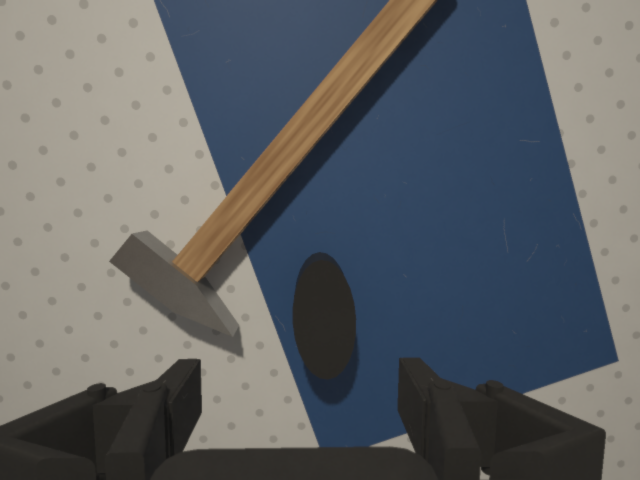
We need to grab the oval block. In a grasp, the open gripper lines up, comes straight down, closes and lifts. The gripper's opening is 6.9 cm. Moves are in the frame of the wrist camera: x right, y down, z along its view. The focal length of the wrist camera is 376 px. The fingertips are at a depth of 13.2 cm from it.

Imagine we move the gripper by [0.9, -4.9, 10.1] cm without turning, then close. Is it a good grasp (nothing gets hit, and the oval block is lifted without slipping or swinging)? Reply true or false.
false

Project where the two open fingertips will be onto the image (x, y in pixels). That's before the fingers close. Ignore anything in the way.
[267, 242] and [378, 243]

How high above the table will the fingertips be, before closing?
2.0 cm
